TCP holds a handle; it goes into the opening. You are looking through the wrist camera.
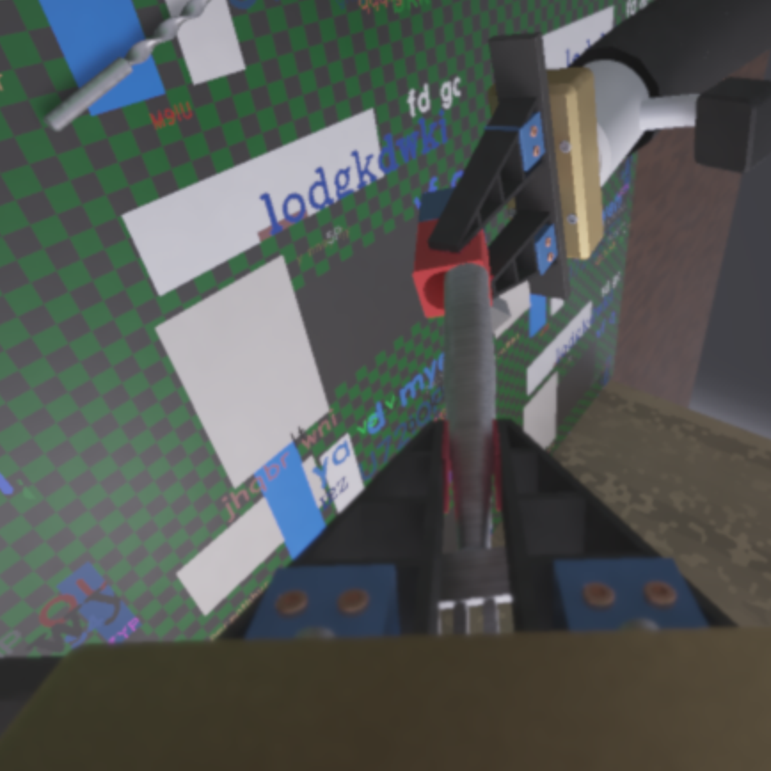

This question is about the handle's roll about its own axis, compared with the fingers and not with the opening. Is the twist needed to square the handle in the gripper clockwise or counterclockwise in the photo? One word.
clockwise
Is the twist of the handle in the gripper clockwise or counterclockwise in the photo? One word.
counterclockwise
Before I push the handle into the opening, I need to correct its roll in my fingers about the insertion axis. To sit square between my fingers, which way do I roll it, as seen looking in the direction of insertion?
Clockwise
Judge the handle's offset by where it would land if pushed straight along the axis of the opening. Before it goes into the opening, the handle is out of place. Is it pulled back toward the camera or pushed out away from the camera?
Pulled back
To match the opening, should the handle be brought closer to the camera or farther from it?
Farther
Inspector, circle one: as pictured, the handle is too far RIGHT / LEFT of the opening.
Right
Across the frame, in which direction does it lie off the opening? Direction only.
right
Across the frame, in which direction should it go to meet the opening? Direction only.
left
